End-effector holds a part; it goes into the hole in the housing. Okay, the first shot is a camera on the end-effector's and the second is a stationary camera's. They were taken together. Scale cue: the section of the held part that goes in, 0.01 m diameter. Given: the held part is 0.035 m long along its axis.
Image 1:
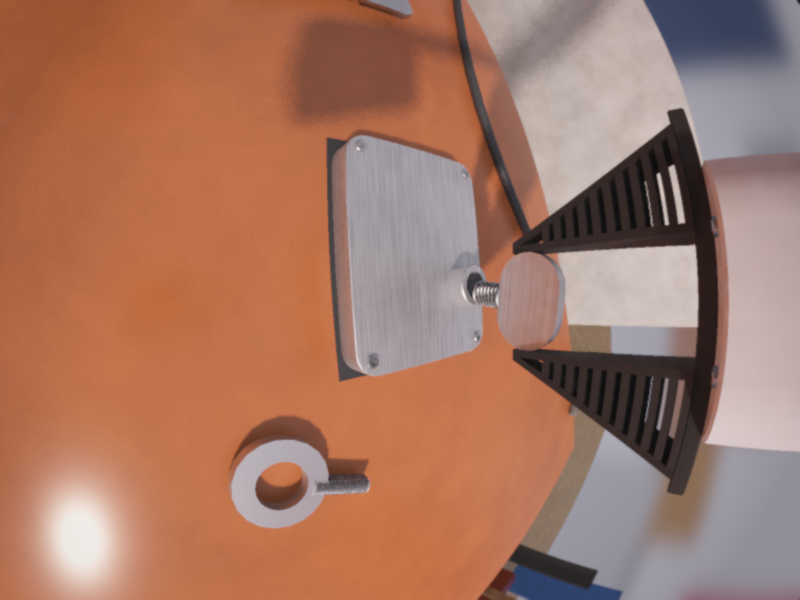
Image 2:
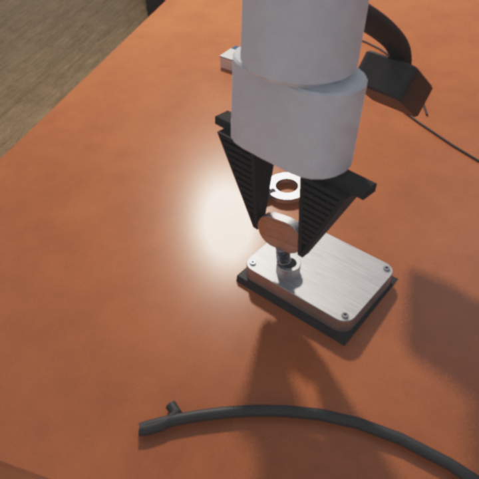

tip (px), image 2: (283, 260)
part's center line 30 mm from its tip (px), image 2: (280, 224)
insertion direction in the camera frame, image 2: [-0.02, 0.75, 0.66]
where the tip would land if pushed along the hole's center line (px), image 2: (283, 261)

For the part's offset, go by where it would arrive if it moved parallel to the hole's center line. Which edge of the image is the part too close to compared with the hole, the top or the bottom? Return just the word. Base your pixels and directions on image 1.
bottom

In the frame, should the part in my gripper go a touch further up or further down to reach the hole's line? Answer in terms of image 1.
up
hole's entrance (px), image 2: (288, 262)

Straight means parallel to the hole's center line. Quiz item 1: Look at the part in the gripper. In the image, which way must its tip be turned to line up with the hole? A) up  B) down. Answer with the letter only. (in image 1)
B

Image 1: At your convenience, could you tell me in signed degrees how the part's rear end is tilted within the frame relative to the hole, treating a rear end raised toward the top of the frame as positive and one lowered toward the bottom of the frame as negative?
-9°
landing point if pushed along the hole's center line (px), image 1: (478, 292)
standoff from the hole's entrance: 0.9 mm
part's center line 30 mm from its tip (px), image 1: (547, 304)
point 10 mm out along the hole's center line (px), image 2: (289, 251)
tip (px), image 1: (479, 292)
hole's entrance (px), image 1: (475, 285)
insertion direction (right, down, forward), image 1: [-0.61, 0.00, 0.79]

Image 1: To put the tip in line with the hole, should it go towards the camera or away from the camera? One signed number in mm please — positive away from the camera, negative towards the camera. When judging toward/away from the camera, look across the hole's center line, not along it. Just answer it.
-1.6

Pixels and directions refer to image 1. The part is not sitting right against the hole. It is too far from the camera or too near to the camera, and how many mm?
Too far from the camera, by 1.6 mm.
